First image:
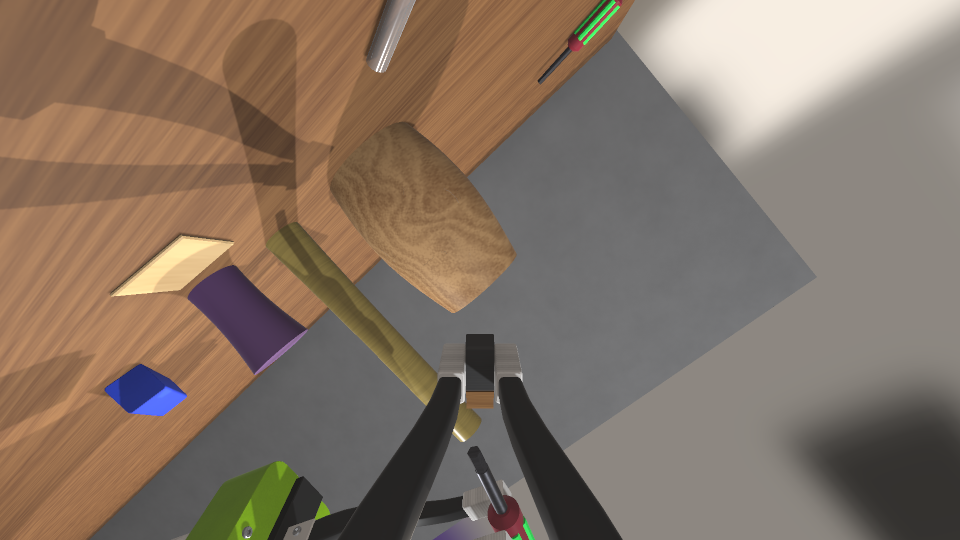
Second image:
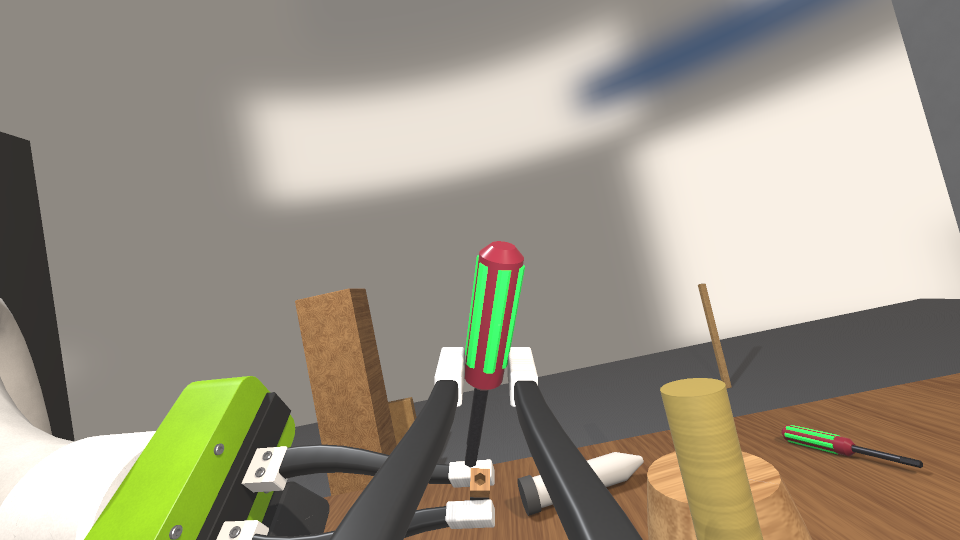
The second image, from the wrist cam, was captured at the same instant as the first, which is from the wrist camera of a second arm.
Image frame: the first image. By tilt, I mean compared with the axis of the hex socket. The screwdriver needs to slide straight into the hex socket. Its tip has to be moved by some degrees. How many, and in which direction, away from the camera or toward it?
6 degrees, away from the camera.
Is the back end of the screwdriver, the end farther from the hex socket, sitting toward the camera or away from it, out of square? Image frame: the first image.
Away from it
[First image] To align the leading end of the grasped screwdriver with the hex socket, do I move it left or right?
right
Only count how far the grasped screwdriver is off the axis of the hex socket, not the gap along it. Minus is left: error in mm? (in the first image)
-2.3 mm
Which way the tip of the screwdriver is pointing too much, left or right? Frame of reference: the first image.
It points too much to the left.
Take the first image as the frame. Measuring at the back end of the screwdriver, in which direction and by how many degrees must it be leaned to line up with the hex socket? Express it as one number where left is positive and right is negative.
+17°
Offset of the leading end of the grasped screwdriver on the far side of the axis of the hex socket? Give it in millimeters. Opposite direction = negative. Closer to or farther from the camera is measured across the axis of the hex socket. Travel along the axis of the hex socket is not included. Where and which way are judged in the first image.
-3.9
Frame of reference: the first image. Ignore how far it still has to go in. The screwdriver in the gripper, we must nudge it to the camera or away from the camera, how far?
Away from the camera, 3.9 mm.
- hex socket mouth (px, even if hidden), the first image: [479, 399]
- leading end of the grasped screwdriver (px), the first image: [473, 451]
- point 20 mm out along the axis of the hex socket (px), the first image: [479, 442]
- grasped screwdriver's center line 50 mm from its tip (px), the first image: [509, 523]
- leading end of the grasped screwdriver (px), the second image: [470, 462]
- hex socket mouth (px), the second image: [480, 479]
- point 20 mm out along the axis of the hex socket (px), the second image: [480, 456]
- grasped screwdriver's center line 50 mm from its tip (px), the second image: [486, 353]
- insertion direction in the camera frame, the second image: [-0.01, 0.76, 0.64]
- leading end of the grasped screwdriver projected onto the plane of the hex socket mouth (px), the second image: [470, 484]
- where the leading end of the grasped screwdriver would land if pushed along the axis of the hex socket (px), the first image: [473, 408]
